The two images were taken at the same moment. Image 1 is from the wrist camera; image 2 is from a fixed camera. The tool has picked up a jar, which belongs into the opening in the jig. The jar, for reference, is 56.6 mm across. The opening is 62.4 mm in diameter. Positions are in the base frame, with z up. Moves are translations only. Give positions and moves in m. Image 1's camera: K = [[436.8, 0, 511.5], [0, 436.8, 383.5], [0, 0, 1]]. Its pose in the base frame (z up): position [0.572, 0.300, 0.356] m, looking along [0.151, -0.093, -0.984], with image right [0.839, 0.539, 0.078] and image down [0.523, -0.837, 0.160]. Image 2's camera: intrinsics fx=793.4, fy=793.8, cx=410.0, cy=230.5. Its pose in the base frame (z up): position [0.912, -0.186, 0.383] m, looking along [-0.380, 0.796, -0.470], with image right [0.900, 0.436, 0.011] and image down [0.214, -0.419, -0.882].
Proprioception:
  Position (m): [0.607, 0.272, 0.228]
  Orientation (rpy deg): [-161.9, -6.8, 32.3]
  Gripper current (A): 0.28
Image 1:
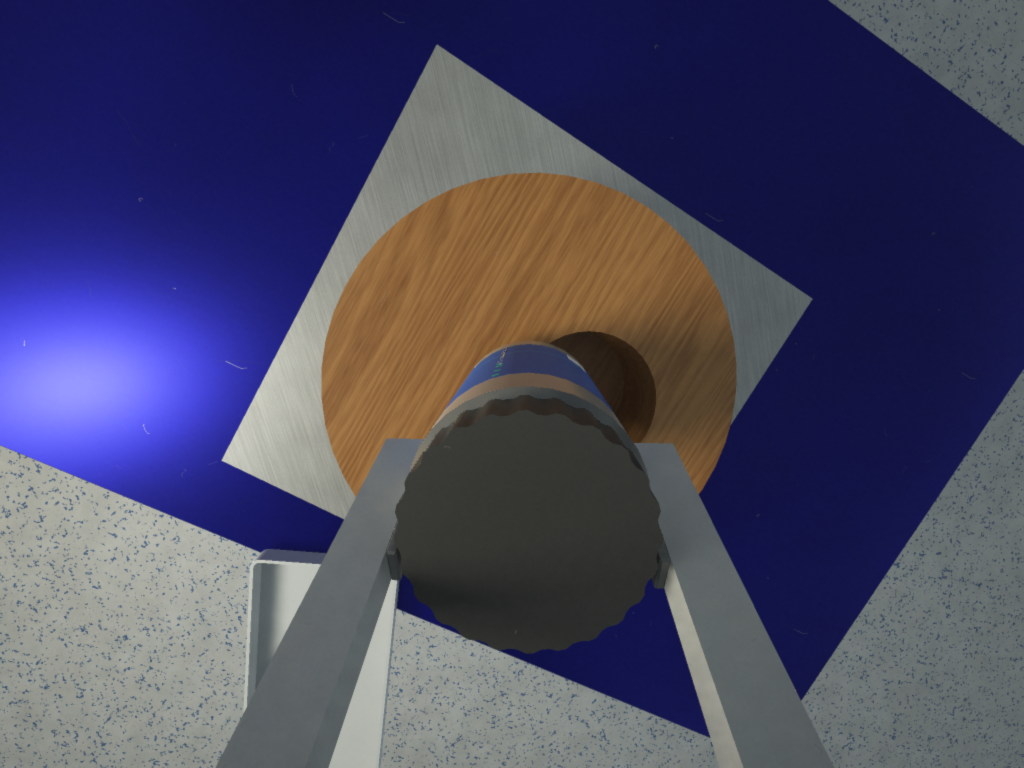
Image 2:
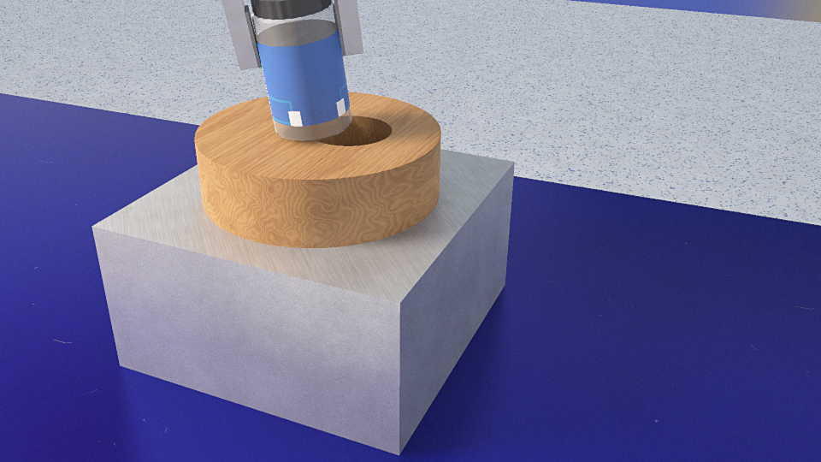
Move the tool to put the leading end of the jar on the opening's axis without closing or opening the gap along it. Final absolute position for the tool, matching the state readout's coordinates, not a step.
[0.629, 0.287, 0.228]
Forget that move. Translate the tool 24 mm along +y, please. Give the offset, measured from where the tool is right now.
[0.000, 0.024, 0.000]
